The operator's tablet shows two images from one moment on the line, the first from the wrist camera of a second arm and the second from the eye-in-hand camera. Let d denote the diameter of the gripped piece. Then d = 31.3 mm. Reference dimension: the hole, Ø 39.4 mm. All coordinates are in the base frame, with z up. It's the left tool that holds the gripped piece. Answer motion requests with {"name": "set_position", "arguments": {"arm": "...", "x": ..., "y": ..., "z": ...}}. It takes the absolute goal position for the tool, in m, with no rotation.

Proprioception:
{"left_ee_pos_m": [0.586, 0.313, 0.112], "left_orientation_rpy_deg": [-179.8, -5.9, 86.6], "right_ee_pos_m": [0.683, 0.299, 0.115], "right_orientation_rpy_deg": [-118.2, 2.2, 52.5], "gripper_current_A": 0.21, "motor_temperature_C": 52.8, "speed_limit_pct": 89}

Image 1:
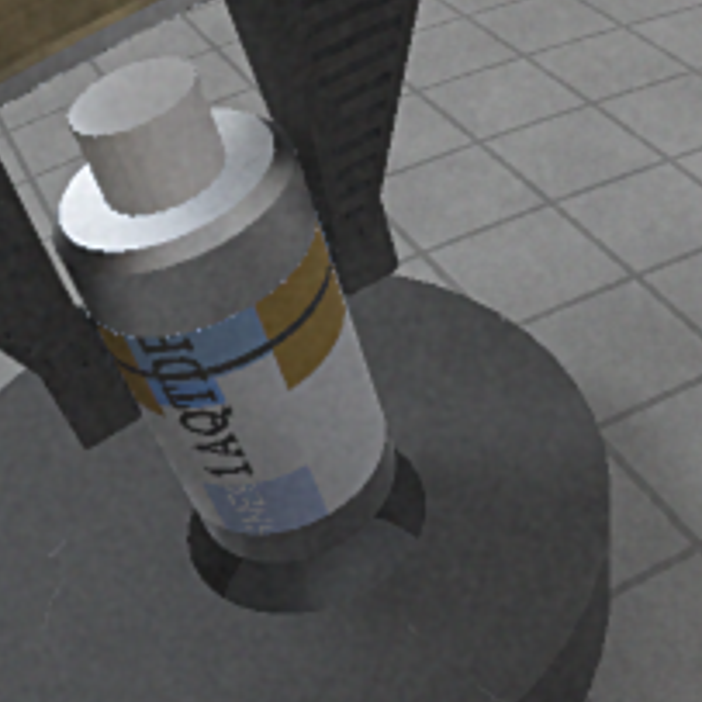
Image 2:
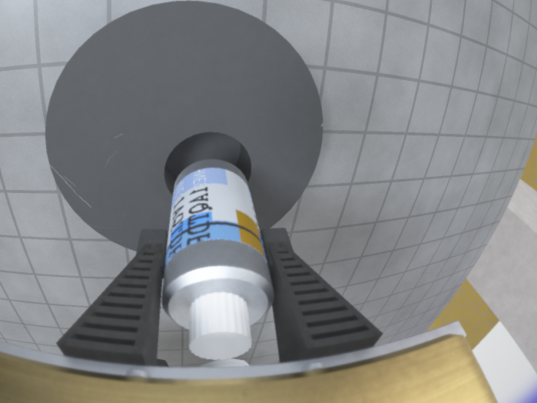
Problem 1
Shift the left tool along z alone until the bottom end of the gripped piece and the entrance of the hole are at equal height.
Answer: {"name": "set_position", "arguments": {"arm": "left", "x": 0.586, "y": 0.313, "z": 0.103}}
